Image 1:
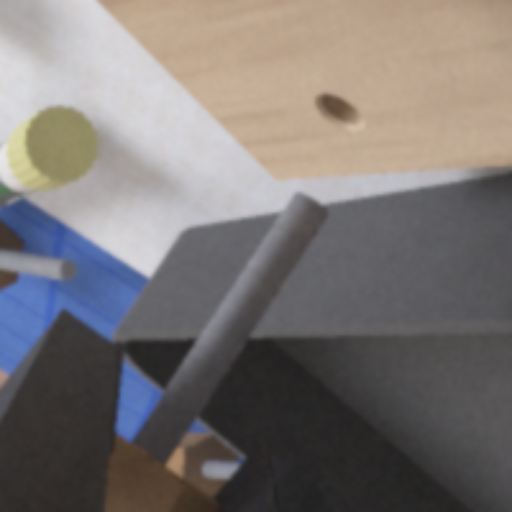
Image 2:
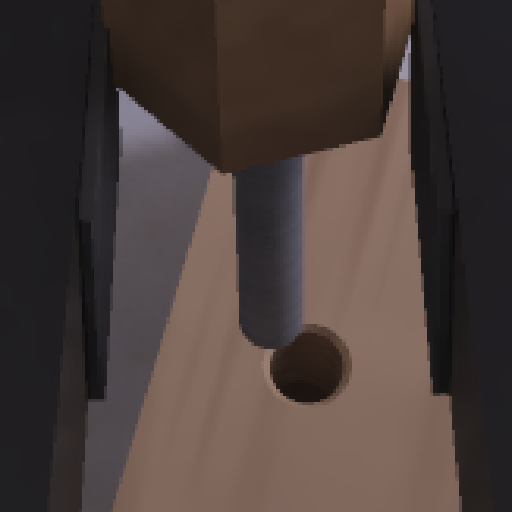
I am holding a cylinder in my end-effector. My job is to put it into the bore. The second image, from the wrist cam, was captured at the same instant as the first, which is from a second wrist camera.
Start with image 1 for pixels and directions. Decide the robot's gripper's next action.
Swing the cylinder's back end 12 deg toward the camera, pivoting on its tip. Shift the cylinder 3 mm left. Then guide it straight in.

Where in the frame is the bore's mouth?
(339, 112)

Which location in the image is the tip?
(312, 203)

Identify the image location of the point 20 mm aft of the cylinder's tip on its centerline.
(213, 354)

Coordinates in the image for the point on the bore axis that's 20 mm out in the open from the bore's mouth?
(250, 251)

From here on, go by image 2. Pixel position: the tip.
(271, 320)

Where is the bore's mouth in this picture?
(307, 365)

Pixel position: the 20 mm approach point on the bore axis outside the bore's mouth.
(317, 272)

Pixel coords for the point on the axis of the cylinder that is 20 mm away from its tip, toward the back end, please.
(267, 161)

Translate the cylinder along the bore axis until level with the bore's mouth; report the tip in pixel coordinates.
(267, 369)

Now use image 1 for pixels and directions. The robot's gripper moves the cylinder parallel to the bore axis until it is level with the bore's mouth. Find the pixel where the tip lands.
(360, 127)

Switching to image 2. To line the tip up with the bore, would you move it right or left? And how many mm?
3 mm right
